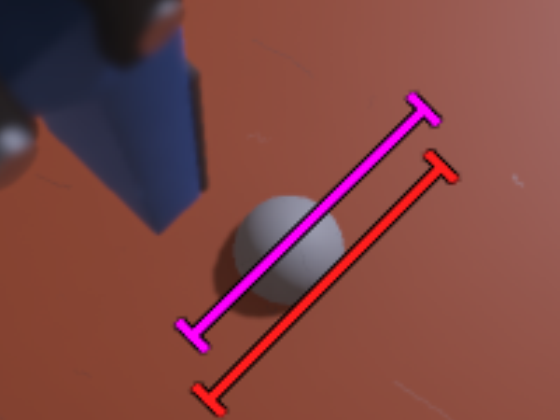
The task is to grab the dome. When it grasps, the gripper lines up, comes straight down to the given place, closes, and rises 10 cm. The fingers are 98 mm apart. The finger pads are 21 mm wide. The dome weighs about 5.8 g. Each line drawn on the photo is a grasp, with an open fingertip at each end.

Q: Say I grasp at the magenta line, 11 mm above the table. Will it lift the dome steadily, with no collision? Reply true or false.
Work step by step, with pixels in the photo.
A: Open fingertips: (192, 335) and (424, 109)
Way in: clear.
The fingers overlap it by 6 mm from their tips.
They meet a corner or a slope.
That's too steep for friction to hold.
Answer: false
